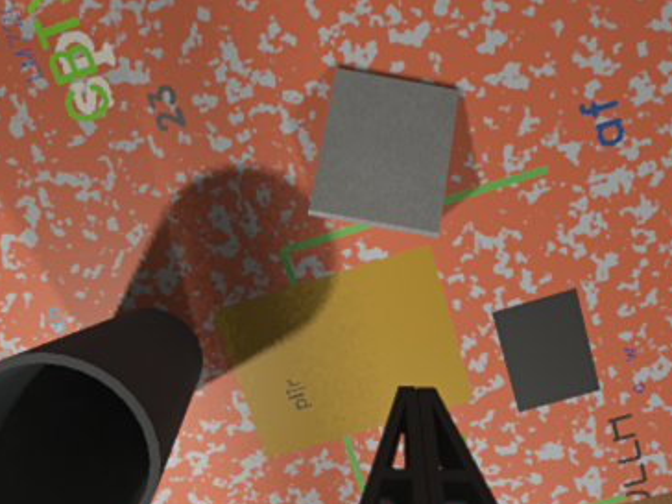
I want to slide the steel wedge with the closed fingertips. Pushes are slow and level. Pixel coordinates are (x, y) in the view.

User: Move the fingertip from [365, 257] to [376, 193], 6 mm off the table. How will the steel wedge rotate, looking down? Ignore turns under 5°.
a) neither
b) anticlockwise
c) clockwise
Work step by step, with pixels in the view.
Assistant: In the view, it goes mostly up.
The center of mass is at [381, 170].
The push's line passes through the center of mass.
Pushing up, through the center of mass, slides it with almost no turn.
Answer: a
